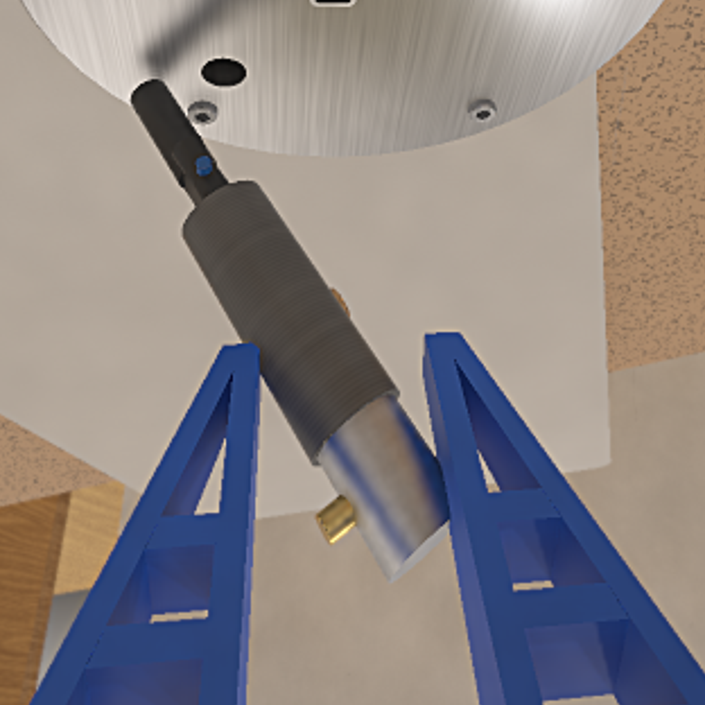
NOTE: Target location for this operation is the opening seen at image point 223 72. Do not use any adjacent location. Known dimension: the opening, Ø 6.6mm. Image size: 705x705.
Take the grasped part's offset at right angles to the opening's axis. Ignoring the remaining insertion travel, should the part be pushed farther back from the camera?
No.

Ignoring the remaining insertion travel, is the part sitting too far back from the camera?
Yes.

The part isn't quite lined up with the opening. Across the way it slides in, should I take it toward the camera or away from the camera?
toward

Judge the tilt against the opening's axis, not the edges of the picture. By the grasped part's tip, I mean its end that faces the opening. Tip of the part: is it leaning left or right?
Left.

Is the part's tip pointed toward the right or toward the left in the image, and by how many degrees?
Toward the left, 31°

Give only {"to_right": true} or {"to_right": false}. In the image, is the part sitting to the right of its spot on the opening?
{"to_right": false}

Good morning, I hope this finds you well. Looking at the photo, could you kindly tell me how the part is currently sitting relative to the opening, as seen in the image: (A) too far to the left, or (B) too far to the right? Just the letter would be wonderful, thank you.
A

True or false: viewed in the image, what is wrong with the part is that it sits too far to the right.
False
